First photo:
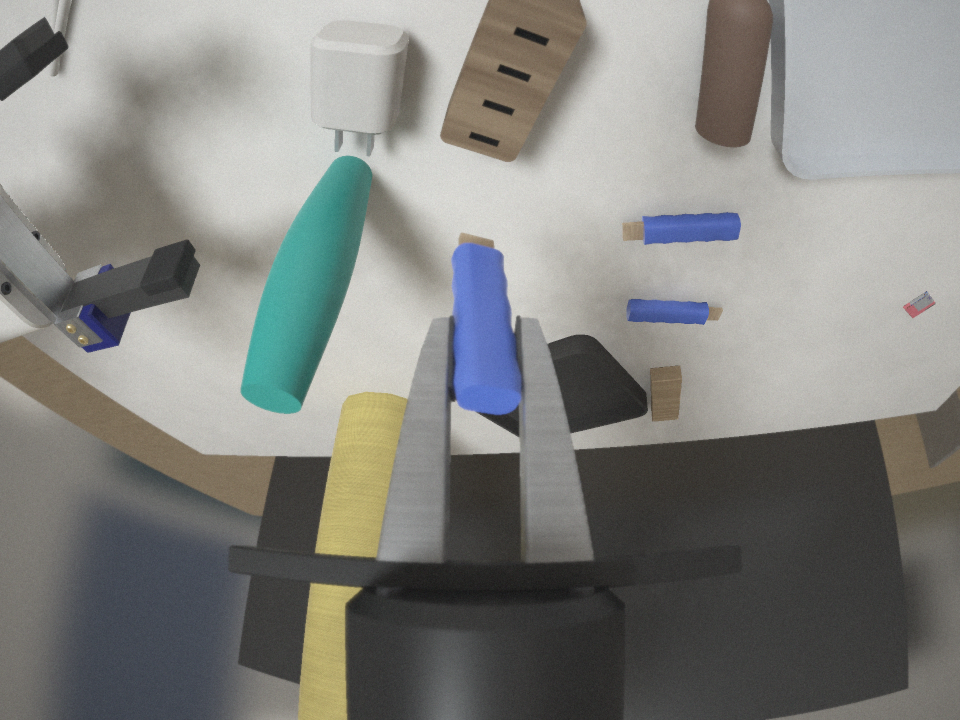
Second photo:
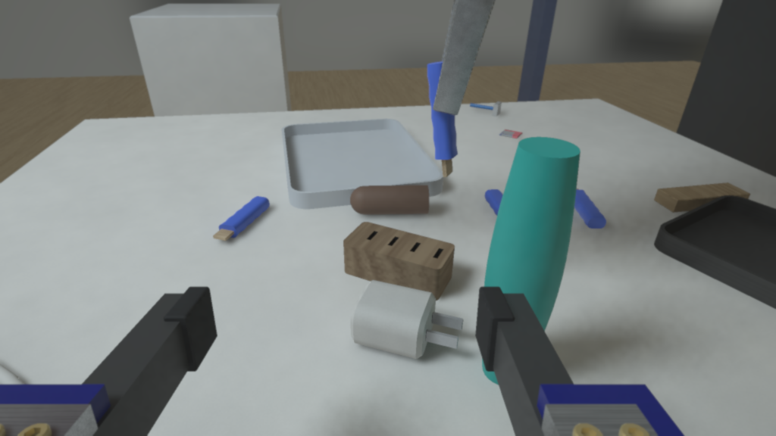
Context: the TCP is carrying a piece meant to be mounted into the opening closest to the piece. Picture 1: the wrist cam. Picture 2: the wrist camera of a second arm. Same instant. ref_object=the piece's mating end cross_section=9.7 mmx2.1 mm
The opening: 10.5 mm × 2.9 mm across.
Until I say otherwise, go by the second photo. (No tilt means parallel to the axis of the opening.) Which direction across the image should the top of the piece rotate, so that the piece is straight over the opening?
Right

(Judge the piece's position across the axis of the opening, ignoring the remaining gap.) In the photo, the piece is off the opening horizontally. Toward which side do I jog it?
The left side

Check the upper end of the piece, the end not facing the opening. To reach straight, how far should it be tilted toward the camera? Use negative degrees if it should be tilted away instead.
7°

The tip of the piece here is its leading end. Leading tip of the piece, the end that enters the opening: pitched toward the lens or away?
Toward the lens

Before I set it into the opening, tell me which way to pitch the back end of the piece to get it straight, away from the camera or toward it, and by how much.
Toward the camera by 7°

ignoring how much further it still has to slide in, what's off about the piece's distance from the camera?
it's too far

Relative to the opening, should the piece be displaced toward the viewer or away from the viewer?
Toward the viewer
